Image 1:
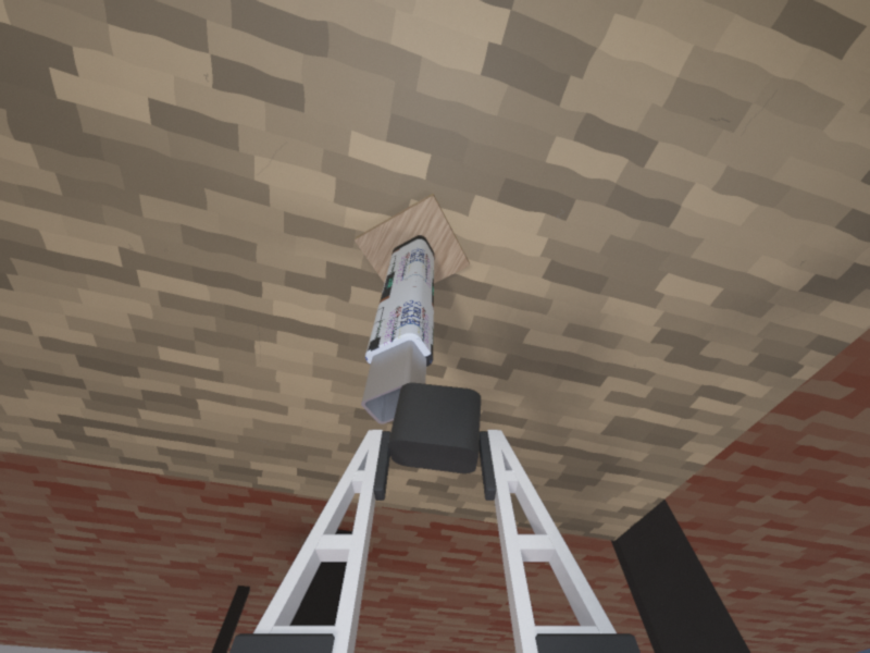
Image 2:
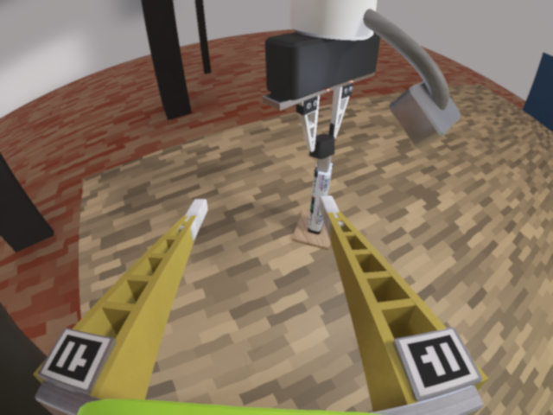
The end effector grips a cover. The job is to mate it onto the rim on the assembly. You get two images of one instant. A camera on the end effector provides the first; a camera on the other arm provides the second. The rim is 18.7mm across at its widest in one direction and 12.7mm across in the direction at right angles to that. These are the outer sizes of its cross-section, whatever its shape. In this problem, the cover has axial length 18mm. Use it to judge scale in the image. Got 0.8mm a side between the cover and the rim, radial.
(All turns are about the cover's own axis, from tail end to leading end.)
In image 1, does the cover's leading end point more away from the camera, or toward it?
away
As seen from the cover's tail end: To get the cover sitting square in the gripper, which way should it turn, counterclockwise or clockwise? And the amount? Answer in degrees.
1° clockwise
